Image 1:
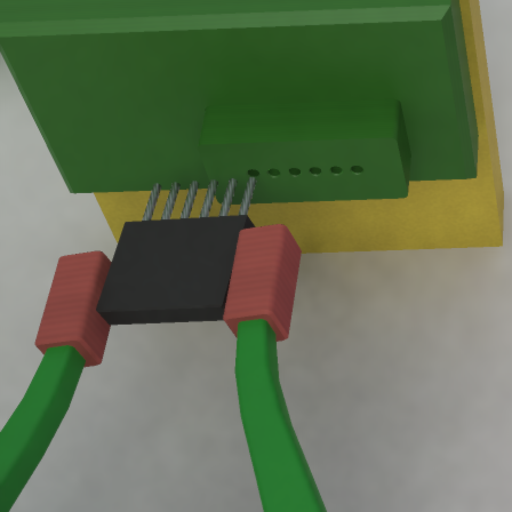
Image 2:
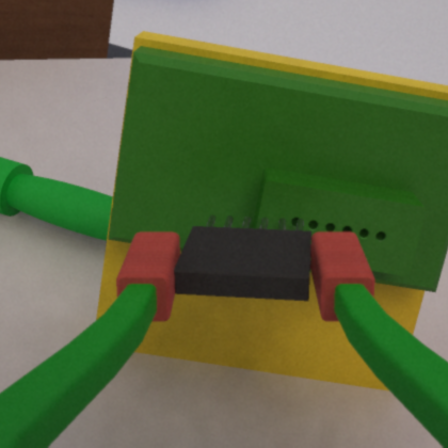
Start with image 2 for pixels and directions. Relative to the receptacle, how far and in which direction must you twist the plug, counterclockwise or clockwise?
Twist it 10° clockwise.
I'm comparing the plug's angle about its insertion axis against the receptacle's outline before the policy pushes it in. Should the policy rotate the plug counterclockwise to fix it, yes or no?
No.
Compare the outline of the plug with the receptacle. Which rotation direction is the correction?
Clockwise
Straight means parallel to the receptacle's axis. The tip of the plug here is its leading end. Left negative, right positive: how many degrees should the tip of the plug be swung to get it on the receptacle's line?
-7°
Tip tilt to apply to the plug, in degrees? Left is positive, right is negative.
+7°
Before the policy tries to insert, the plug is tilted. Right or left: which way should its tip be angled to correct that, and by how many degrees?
Left, 7 degrees
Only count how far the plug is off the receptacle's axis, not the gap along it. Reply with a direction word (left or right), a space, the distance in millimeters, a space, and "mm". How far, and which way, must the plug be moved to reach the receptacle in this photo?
right 15.7 mm
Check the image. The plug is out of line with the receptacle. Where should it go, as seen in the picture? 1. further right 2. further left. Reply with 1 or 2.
1
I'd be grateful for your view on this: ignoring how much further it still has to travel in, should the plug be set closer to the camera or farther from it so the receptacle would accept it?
farther
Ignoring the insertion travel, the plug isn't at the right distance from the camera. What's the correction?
Move it farther from the camera.
